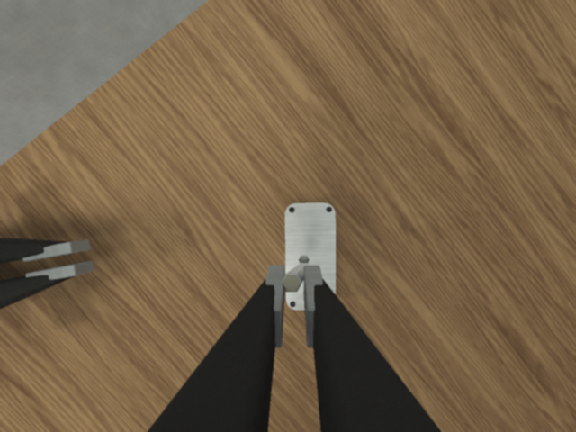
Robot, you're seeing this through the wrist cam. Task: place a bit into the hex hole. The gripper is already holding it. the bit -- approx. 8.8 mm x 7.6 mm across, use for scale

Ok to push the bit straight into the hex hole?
Not yet. Tilt the bit's tail end 9° right and 10° down in the image, pivoting on its leading end. Shift the bit 2.9 mm right and 1.1 mm down in the image. Then push it straight in.
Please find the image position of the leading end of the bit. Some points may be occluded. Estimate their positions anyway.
(303, 268)
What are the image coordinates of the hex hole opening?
(304, 260)
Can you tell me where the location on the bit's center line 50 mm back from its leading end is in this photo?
(297, 275)
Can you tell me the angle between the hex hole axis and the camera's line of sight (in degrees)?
14°
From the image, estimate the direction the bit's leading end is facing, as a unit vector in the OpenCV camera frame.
[0.10, 0.13, 0.99]
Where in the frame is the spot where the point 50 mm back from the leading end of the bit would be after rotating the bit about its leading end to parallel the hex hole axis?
(312, 293)
